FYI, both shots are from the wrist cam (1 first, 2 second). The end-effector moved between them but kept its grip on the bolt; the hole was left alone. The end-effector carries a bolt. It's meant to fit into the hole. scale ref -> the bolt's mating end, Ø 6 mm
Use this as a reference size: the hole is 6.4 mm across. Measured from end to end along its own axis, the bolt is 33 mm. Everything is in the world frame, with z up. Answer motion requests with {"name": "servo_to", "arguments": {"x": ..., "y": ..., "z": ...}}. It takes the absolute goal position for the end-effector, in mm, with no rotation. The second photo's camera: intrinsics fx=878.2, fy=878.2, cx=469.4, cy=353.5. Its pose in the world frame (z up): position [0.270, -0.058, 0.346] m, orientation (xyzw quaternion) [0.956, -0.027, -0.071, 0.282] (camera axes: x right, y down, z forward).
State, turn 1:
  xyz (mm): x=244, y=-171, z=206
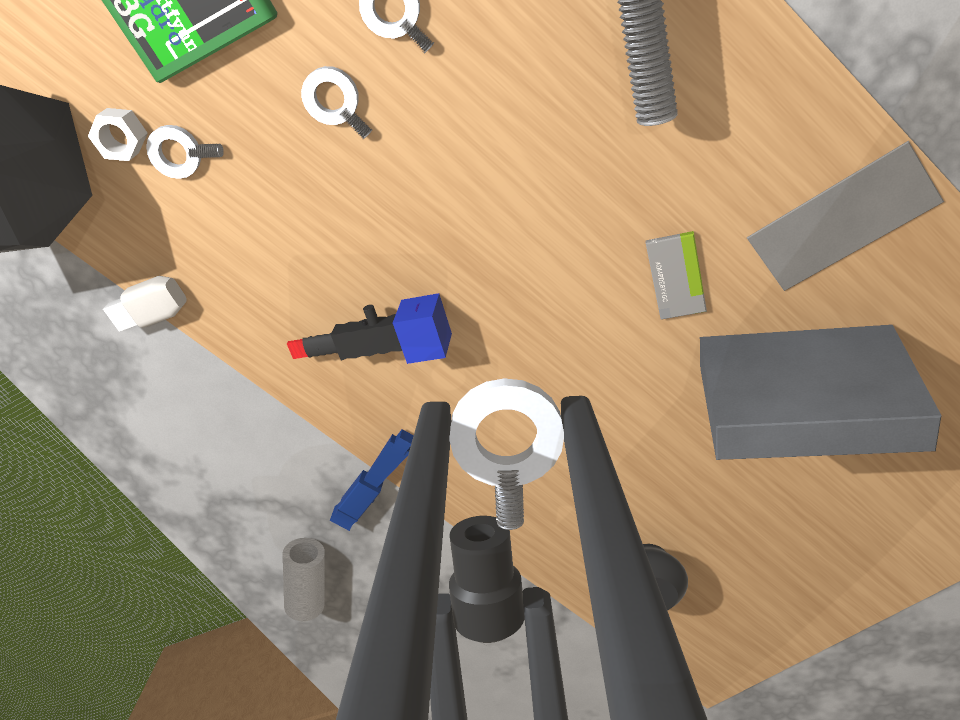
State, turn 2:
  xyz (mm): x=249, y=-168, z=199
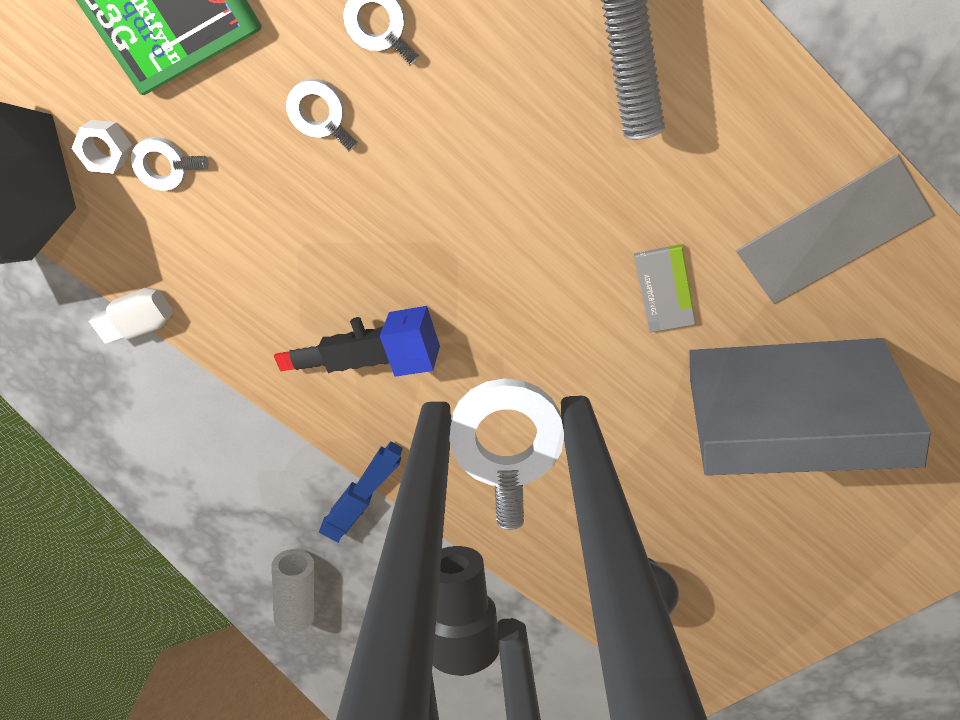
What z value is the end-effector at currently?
199 mm
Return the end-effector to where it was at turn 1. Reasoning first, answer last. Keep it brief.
Now at x=249, y=-168, z=199
Move by x=-5, y=-3, z=7
x: 249 - 5 = 244
y: -168 - 3 = -171
z: 199 + 7 = 206
Final answer: {"name": "servo_to", "arguments": {"x": 244, "y": -171, "z": 206}}
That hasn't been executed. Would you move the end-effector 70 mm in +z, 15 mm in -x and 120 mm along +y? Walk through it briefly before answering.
Now at x=249, y=-168, z=199
Move by x=-15, y=120, z=70
x: 249 - 15 = 234
y: -168 + 120 = -48
z: 199 + 70 = 269
Final answer: {"name": "servo_to", "arguments": {"x": 234, "y": -48, "z": 269}}
